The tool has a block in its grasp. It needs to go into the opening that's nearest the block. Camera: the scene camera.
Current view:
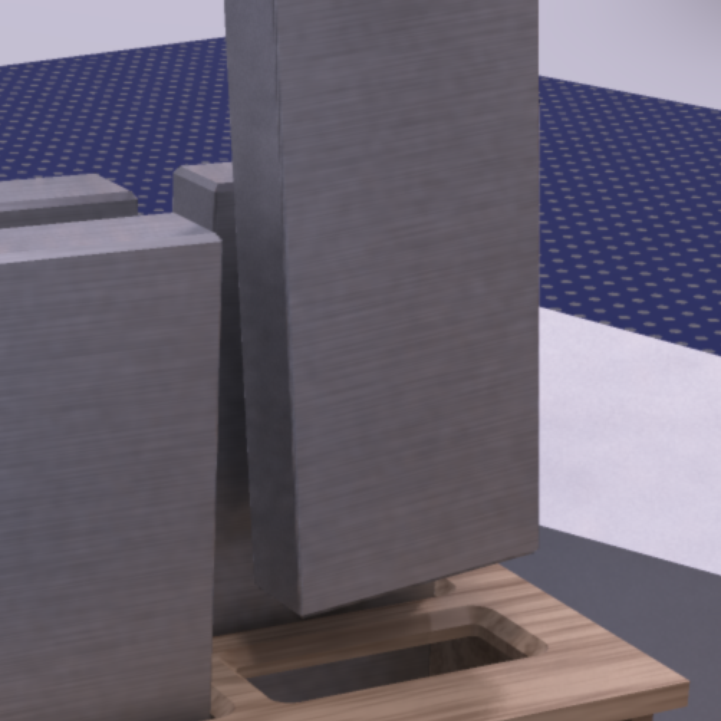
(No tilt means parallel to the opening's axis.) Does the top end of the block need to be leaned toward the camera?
No
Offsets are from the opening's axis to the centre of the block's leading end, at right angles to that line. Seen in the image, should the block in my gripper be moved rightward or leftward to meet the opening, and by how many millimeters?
Leftward, 1 mm
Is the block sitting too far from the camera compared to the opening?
Yes
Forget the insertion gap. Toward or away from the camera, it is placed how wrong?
Too far away from the camera
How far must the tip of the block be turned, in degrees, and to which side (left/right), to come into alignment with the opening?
4 degrees, left
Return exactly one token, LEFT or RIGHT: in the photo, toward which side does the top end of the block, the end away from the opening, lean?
LEFT
